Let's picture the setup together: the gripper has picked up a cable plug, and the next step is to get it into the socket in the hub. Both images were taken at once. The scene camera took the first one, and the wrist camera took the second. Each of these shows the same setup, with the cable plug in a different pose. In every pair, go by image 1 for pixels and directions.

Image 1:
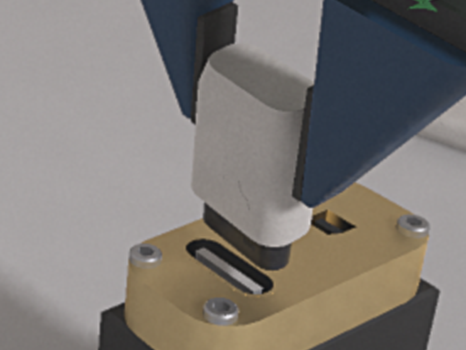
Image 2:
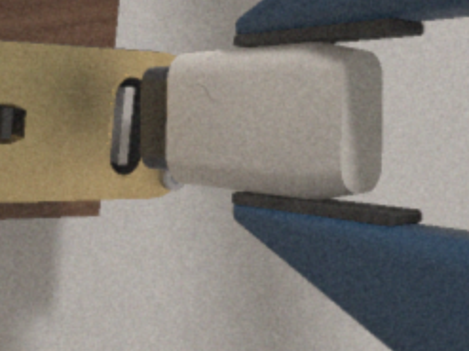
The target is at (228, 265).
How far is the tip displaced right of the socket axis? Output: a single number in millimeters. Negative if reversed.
2.5
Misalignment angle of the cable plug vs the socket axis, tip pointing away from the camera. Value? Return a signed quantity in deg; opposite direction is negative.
10.7
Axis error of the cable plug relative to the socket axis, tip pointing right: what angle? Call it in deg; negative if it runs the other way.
0.8
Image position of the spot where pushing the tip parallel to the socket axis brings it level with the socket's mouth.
(240, 271)
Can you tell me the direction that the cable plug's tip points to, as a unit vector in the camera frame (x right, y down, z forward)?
[0.06, 0.77, 0.63]

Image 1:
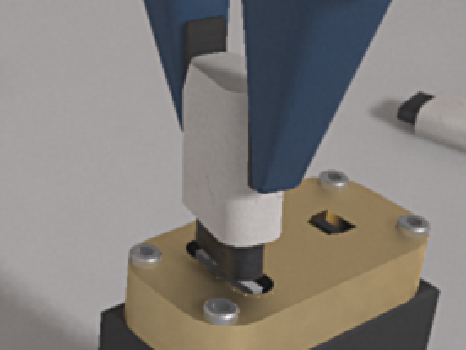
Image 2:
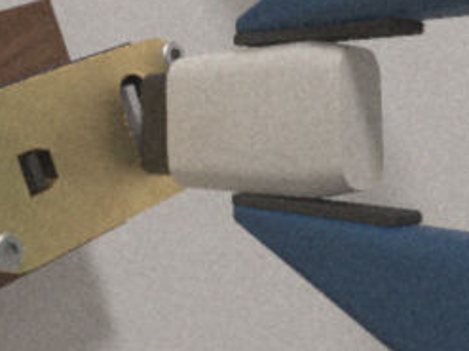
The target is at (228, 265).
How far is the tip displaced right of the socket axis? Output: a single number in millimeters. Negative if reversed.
-0.3
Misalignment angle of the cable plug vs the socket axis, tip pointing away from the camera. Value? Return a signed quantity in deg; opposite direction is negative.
-4.2
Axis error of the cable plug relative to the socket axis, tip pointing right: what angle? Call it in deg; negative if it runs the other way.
4.5
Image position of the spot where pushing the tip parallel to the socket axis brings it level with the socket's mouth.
(227, 265)
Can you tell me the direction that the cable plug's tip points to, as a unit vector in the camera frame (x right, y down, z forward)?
[0.06, 0.91, 0.41]

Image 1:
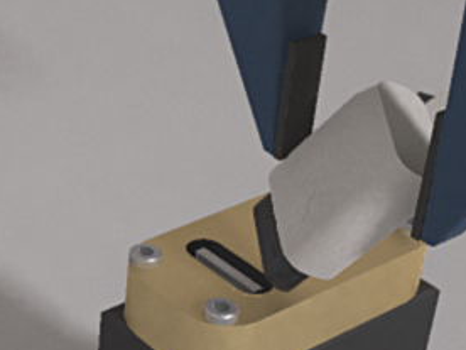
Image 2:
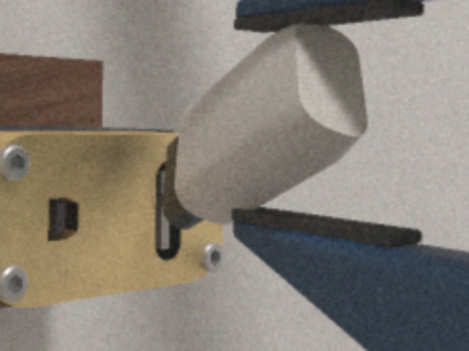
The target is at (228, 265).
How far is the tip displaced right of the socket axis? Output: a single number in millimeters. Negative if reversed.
8.2
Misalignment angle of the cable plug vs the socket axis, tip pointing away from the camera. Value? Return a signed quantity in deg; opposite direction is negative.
13.1
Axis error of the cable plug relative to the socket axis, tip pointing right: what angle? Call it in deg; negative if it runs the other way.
-30.7
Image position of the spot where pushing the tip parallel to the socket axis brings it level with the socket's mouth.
(268, 275)
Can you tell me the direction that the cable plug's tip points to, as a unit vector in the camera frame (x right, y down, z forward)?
[-0.44, 0.57, 0.69]

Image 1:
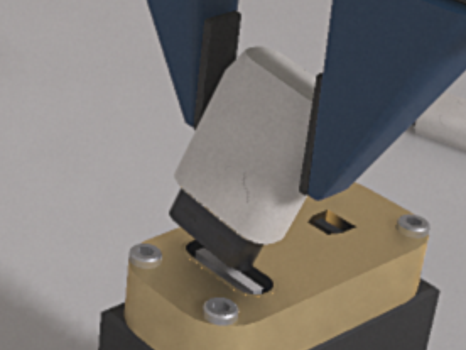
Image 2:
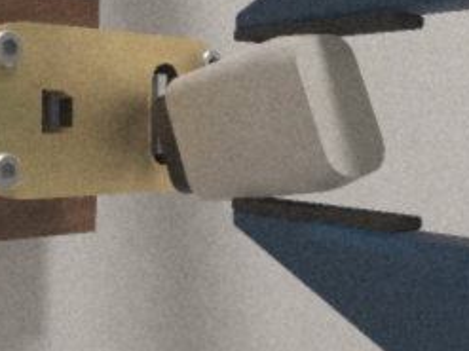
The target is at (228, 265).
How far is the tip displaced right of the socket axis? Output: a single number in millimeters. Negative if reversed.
-4.6
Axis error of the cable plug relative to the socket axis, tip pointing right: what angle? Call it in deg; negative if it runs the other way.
-18.4
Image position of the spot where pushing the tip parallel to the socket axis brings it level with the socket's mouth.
(207, 251)
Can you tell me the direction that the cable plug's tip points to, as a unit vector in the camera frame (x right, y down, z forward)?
[-0.32, 0.81, 0.49]

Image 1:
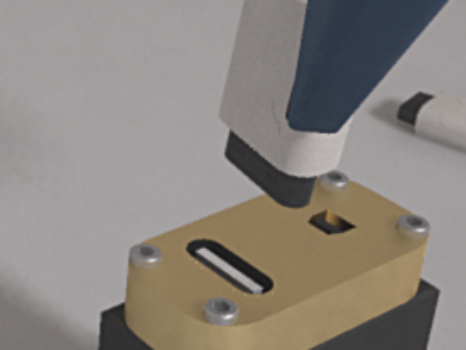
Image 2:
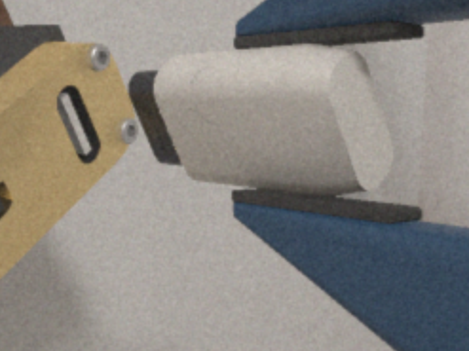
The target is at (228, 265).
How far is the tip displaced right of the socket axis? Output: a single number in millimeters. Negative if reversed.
4.9
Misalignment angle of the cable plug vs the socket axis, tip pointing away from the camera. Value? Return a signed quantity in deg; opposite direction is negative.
4.6
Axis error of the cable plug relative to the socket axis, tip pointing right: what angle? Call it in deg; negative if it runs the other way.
-5.5
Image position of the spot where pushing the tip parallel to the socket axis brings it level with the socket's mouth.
(252, 279)
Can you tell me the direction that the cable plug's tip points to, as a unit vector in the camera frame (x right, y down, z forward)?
[-0.07, 0.82, 0.57]

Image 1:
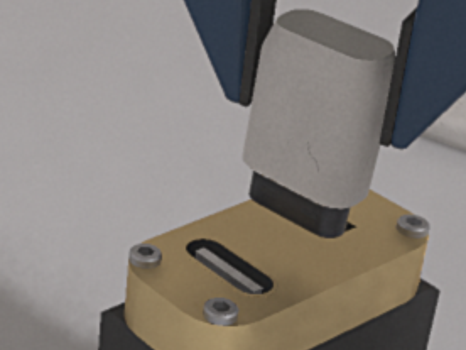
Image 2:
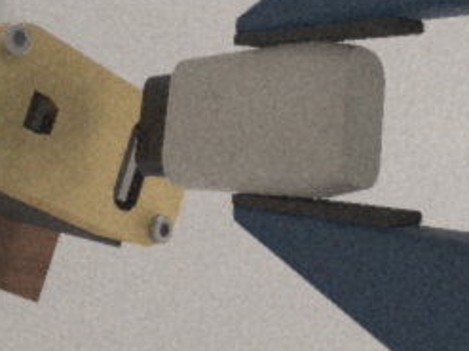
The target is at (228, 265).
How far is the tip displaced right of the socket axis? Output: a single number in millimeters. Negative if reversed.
11.7
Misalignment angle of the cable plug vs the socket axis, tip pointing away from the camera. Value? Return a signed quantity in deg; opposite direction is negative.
2.6
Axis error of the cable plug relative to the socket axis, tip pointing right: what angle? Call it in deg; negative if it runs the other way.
-2.7
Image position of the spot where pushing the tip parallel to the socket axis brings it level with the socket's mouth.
(288, 261)
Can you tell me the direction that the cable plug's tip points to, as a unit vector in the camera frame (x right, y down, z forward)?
[-0.03, 0.84, 0.54]
